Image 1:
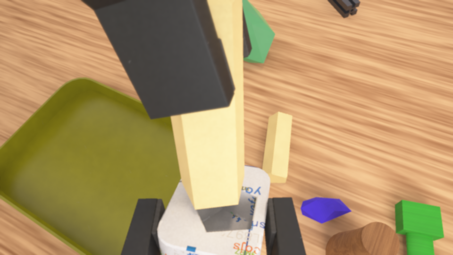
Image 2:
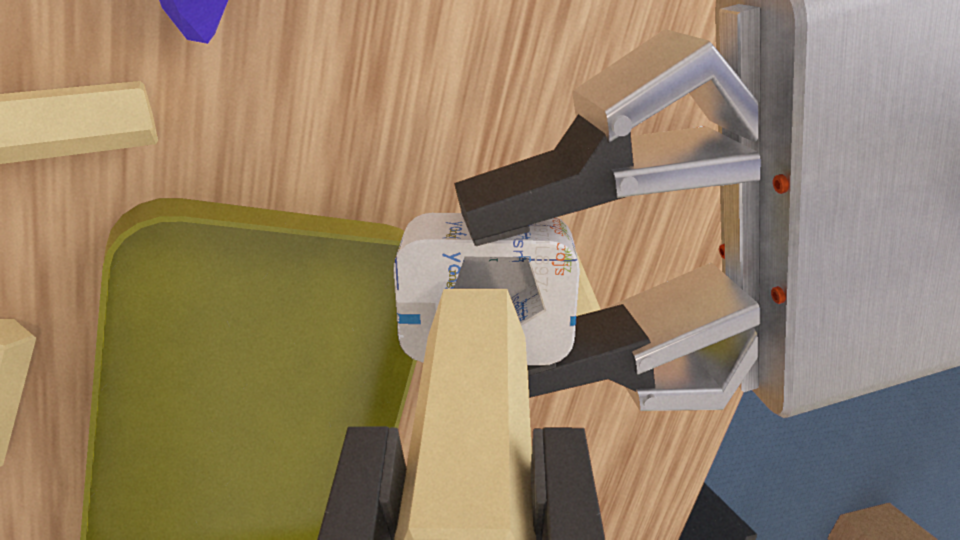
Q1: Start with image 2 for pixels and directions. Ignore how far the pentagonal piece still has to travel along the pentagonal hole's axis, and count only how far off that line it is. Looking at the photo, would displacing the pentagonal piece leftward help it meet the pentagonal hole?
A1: No

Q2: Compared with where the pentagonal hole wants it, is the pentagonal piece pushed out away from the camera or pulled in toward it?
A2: Pushed out

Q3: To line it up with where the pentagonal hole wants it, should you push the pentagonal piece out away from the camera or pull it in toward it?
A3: Pull in

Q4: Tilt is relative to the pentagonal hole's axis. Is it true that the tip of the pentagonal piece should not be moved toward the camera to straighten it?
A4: Yes
